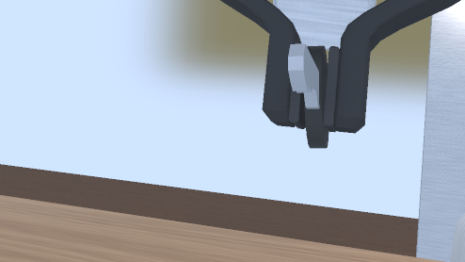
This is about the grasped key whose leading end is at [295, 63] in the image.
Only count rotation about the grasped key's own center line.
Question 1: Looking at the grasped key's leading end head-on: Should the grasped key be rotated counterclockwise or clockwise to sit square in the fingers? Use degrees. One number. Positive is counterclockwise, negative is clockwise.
-5.4
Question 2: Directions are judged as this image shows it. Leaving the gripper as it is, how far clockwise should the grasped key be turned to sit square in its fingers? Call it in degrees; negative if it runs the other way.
+5.4
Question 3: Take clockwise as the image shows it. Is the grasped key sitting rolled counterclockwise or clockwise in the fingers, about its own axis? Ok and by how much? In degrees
5.4 degrees counterclockwise
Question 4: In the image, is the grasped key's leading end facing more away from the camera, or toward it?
Toward
